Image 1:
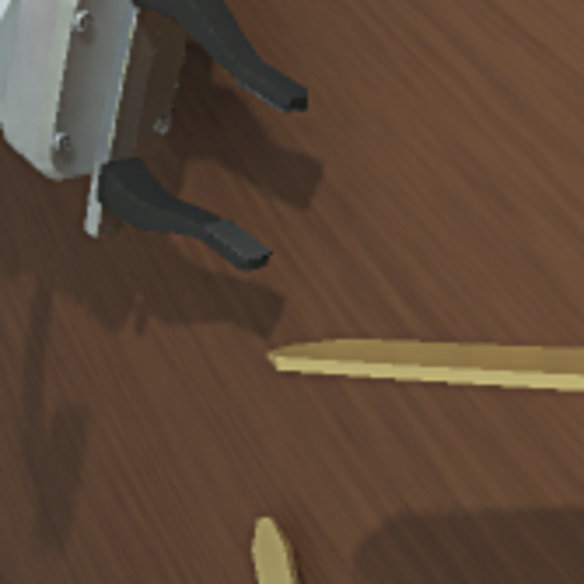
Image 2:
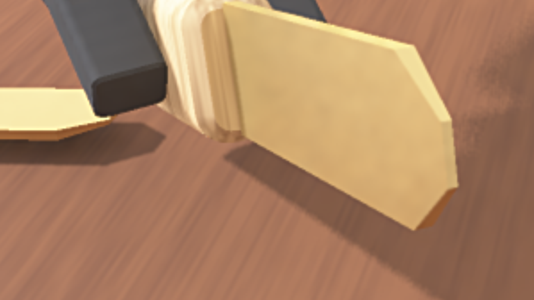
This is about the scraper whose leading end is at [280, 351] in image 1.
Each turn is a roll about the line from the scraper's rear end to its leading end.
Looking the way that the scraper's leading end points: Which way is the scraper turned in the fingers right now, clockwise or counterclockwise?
counterclockwise
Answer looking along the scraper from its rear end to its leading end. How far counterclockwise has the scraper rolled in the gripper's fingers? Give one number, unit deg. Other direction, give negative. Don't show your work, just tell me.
7
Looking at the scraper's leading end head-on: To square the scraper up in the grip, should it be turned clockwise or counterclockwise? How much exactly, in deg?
counterclockwise, 7°
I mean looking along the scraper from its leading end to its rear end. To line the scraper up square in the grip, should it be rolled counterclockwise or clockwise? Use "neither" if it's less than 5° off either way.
counterclockwise
